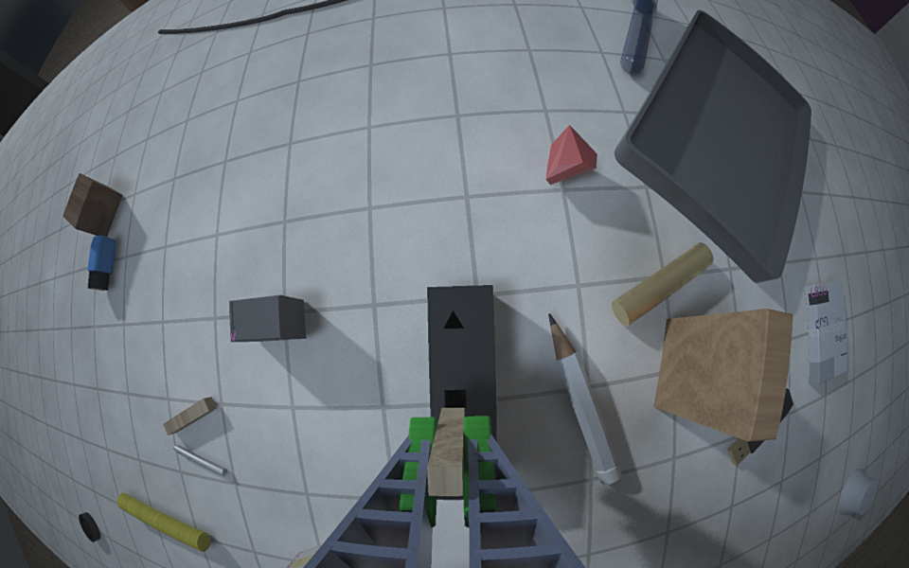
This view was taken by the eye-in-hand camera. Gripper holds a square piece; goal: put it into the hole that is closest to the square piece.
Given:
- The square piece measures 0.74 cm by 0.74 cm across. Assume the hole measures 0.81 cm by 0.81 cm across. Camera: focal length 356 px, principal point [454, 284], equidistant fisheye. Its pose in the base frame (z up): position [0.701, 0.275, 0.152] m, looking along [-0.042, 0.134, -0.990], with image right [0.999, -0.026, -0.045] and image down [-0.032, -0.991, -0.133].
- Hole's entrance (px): [455, 400]
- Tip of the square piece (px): [453, 418]
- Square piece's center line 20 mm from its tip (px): [450, 441]
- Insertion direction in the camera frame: [0.05, 0.13, 0.99]
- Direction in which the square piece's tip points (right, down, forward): [0.04, 0.05, 1.00]
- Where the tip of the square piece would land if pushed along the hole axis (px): [455, 409]
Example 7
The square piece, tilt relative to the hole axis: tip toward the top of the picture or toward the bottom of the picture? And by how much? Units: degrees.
5° up
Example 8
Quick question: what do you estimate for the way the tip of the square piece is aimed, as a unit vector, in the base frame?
[-0.01, 0.09, -1.00]
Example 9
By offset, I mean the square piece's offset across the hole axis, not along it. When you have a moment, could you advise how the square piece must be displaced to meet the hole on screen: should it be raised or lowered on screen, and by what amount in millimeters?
Raised, 3.5 mm
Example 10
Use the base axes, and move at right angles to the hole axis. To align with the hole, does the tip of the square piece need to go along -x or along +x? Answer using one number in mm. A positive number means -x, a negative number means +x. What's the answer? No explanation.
-0.2
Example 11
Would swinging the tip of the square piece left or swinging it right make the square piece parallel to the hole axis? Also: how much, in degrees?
0°
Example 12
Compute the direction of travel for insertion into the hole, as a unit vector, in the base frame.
[0.00, 0.00, -1.00]
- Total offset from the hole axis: 3.5 mm
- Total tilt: 5°
